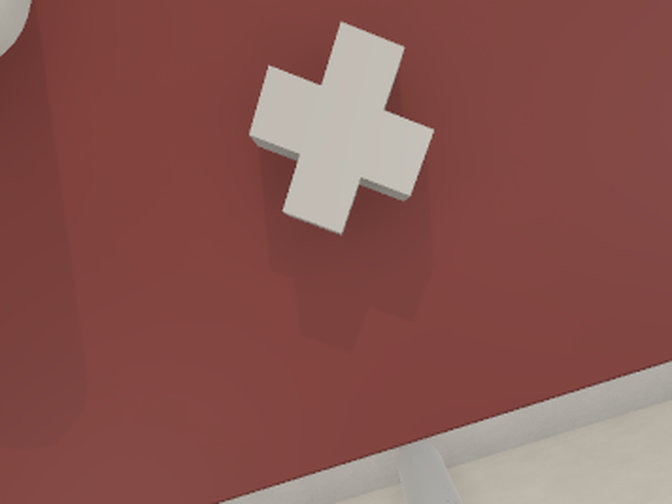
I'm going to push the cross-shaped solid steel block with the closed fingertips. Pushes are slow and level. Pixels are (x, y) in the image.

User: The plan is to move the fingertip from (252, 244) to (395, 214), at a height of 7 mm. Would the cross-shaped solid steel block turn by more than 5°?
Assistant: Yes
